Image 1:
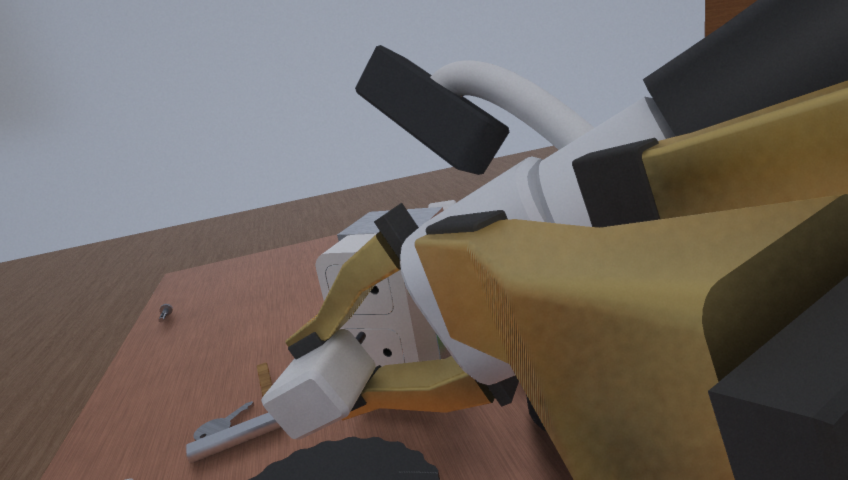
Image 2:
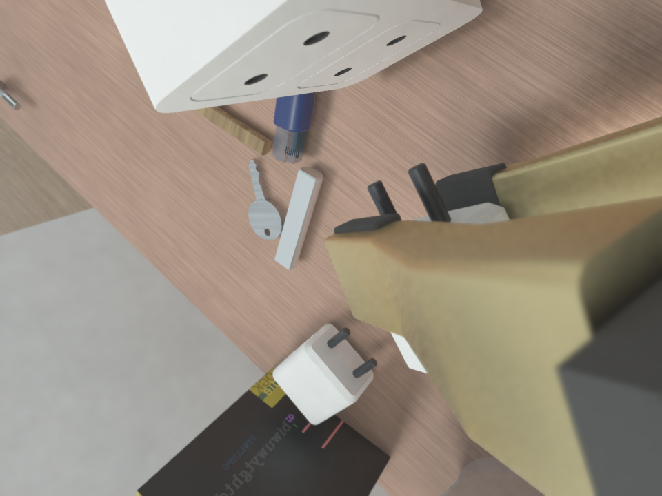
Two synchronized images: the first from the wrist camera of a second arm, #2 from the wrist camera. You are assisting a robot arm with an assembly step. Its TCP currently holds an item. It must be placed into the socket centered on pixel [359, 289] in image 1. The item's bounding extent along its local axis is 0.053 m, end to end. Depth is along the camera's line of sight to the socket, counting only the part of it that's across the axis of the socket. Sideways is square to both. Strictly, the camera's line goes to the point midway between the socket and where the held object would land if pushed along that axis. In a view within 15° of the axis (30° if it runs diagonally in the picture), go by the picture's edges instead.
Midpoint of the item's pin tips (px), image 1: (349, 342)
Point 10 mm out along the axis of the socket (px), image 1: (351, 297)
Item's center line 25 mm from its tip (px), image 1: (329, 370)
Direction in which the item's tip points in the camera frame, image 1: [0.23, -0.38, 0.90]
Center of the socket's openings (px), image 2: (284, 60)
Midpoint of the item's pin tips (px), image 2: (392, 175)
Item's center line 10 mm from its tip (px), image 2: (410, 211)
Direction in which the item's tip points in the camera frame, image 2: [-0.45, -0.88, -0.14]
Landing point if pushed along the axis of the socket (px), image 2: (342, 44)
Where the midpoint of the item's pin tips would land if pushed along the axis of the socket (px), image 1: (375, 312)
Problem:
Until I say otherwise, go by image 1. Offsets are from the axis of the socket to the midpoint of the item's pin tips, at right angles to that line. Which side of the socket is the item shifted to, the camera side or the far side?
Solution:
The far side, 3.9 mm.
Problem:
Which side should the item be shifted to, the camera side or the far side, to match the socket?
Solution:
The camera side, 3.9 mm.
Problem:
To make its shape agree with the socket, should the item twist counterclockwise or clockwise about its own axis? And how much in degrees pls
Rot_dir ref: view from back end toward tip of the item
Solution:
27 deg clockwise
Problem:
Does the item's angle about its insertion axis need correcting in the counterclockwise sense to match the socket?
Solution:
No.
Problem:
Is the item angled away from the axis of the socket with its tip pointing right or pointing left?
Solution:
Left
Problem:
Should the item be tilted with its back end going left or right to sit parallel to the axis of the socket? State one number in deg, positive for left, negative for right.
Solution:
+4
